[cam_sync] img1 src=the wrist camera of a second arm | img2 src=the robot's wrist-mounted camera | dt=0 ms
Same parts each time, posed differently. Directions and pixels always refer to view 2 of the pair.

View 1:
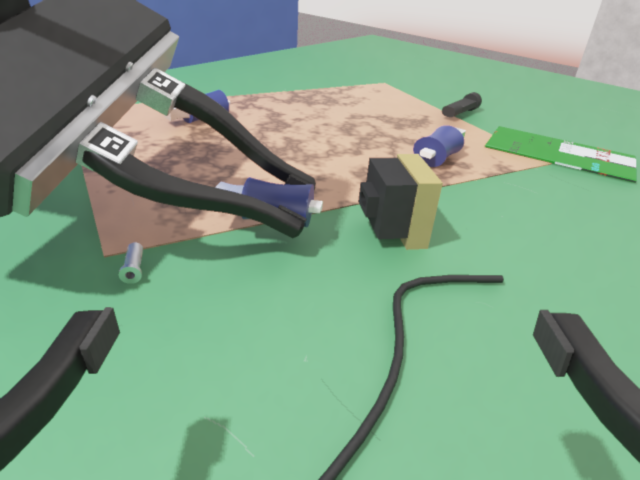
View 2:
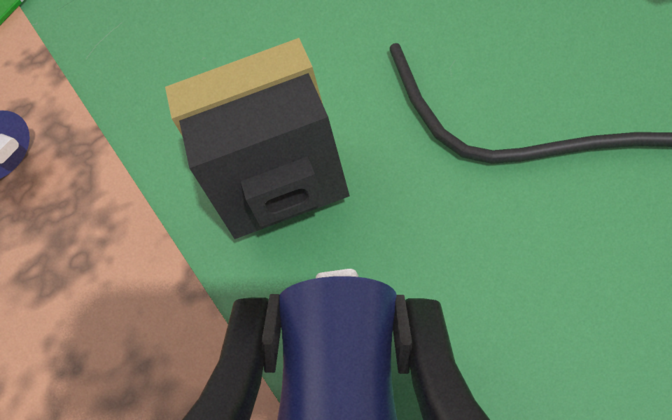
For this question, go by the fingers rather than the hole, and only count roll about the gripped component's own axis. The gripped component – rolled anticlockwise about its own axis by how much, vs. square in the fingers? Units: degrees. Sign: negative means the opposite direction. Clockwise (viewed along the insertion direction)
17
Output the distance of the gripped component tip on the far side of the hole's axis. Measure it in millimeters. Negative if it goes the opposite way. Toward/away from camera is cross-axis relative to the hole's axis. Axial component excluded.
0.9
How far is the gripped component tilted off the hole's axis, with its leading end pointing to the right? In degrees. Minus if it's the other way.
18
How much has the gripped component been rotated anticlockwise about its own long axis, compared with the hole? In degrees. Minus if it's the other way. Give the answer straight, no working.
7
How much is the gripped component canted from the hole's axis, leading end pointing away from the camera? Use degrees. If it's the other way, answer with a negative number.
-1
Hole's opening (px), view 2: (286, 201)
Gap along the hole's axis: 22.4 mm

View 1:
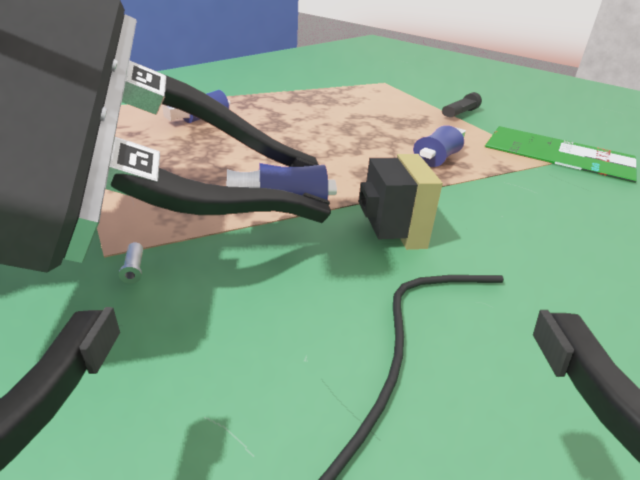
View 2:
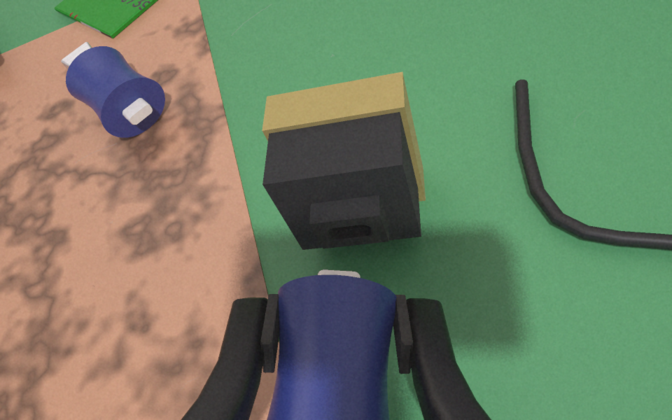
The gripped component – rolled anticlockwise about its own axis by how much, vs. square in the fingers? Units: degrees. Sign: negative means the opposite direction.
0
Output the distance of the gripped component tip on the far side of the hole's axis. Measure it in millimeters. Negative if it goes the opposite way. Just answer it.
-6.6
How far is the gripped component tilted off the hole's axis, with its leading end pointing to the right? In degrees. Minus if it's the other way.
2
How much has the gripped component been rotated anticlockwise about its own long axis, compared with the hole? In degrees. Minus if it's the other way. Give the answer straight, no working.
-15
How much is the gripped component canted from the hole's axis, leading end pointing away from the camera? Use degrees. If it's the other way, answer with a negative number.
1
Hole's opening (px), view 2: (350, 233)
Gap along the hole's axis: 14.7 mm
